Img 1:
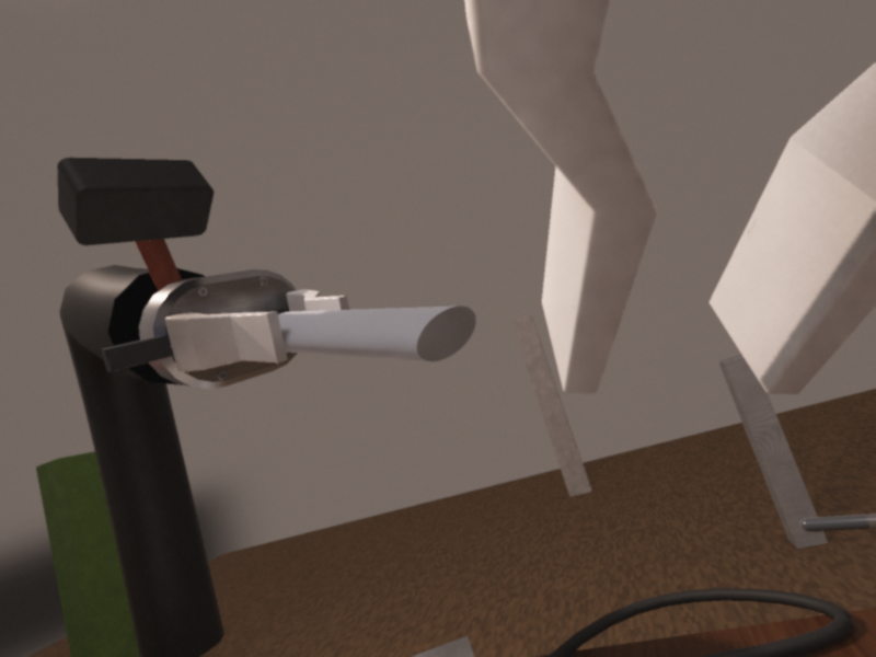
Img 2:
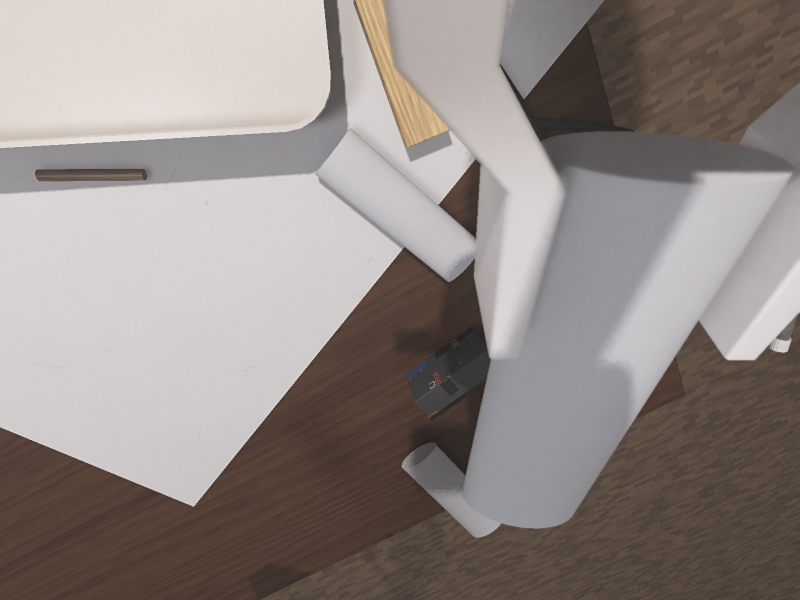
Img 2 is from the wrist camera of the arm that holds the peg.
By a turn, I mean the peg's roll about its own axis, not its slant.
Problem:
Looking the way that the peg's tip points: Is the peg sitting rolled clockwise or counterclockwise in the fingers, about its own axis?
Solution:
clockwise

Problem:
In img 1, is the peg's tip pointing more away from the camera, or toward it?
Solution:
toward

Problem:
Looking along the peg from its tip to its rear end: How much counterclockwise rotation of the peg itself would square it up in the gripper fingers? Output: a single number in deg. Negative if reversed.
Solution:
-8

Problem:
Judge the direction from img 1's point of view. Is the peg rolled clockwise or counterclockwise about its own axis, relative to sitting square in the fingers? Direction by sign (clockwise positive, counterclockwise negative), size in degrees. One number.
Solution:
-8

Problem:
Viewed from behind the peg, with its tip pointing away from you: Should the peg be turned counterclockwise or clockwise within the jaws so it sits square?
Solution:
counterclockwise
